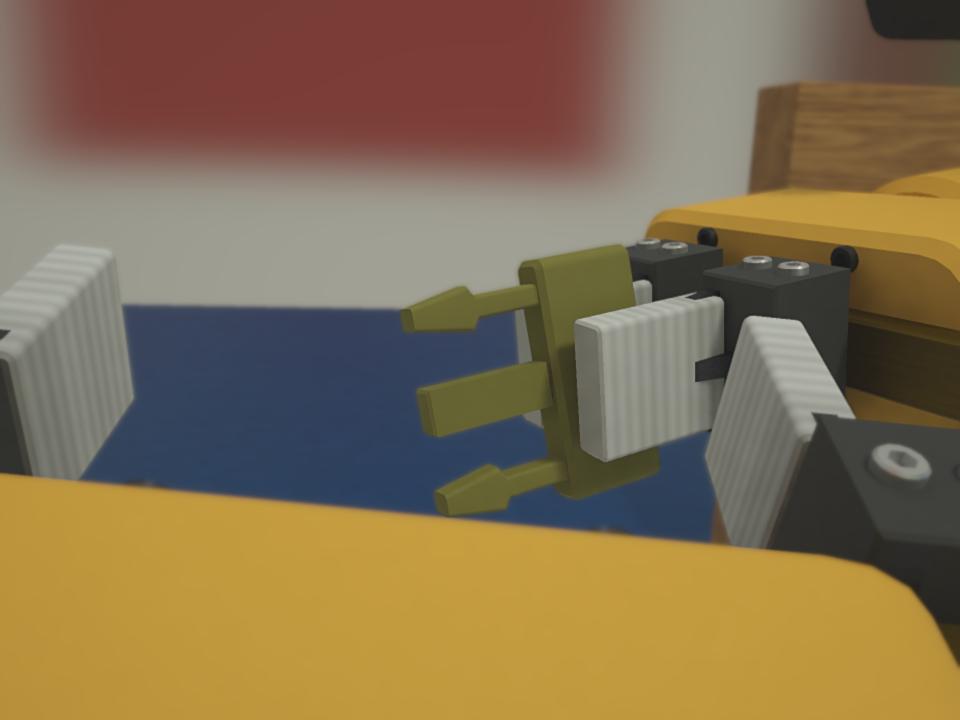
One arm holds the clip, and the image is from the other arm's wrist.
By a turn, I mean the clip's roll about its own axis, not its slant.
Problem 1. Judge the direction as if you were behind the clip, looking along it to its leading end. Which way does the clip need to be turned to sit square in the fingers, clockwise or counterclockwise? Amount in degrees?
counterclockwise, 11 degrees
